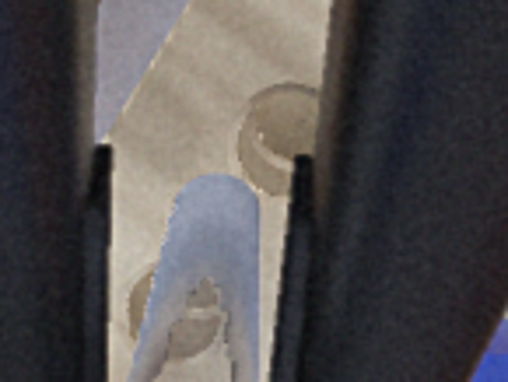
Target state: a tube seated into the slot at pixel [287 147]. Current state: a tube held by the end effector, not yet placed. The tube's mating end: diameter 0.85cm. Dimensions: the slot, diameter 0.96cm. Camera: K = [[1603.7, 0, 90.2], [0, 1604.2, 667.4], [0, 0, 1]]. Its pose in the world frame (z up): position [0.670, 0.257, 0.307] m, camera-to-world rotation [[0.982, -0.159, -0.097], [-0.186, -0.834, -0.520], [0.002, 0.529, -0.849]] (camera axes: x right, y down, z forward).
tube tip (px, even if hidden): [216, 219]
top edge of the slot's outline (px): [290, 93]
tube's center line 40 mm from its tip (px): [198, 350]
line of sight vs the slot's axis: 8 deg
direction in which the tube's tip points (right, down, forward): [0.10, -0.47, 0.88]
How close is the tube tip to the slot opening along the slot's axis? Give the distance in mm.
Can't tell exactly from nearly end-on: roughly 0 to 13 mm. A side view would settle it.
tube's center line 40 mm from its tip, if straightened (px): [157, 324]
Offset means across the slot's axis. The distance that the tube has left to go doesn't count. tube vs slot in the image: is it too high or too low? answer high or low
low
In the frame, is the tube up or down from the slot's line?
It's down from the line in the frame.
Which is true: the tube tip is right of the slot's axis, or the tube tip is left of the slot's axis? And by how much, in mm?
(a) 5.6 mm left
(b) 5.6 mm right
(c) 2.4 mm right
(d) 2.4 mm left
a
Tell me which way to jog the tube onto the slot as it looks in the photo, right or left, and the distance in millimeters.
Right, 5.6 millimeters
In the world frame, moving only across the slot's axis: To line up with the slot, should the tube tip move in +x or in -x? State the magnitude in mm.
+x, 6.4 mm
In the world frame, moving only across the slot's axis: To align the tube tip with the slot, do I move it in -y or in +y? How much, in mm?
+y, 4.1 mm
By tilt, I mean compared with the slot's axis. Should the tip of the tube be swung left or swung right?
It should be swung right.
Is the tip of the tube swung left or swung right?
It's swung left.
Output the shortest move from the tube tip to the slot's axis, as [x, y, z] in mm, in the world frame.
[6.4, 4.1, 0.4]
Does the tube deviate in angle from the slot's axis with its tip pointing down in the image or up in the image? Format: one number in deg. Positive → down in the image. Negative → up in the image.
-2
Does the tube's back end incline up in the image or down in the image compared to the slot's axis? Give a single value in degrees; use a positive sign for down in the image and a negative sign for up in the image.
2
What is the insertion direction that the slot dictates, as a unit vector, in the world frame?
[0.15, -0.14, -0.98]
